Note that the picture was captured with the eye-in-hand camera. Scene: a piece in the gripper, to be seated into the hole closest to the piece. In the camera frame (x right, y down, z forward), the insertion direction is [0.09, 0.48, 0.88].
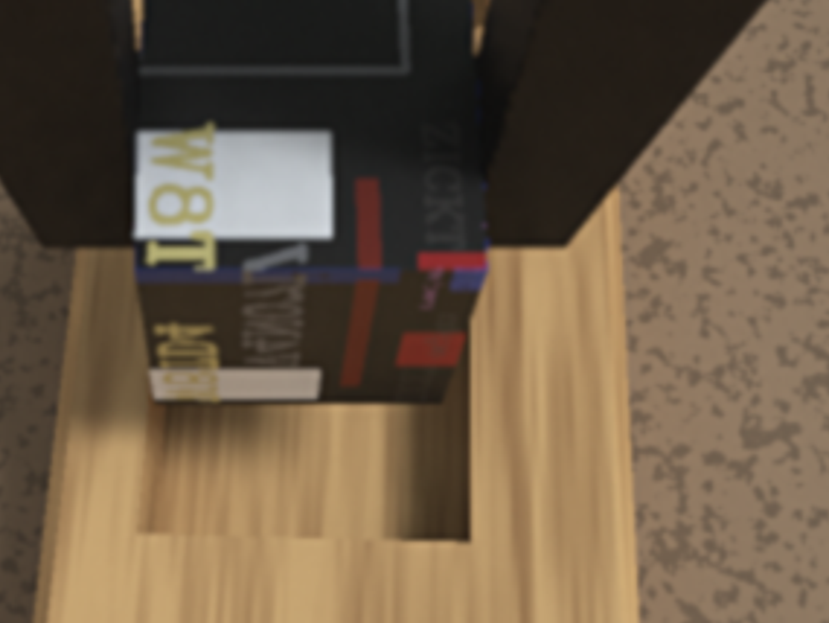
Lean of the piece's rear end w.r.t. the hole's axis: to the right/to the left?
Right

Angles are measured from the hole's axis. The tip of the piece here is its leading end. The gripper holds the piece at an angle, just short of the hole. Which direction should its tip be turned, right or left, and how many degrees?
Right, 4 degrees

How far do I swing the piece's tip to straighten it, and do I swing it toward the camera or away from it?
7°, toward the camera

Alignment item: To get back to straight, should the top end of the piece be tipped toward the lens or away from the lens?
The top end should be tipped 7° away from the lens.

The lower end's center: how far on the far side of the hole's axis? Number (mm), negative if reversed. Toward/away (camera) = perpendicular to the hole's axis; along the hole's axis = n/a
+4.3

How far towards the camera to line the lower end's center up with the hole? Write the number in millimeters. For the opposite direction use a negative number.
+4.3

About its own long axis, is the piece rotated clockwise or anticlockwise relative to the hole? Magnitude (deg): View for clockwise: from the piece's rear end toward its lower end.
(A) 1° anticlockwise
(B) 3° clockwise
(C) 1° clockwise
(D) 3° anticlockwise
D

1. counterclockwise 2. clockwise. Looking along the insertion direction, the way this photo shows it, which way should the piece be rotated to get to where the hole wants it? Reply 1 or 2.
2
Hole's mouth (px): [309, 383]
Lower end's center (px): [297, 271]
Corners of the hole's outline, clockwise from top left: [163, 240], [471, 243], [471, 542], [136, 533]
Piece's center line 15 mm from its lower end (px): [302, 193]
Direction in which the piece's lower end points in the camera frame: [0.00, 0.38, 0.92]
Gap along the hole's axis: 11.8 mm
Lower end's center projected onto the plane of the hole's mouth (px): [306, 336]
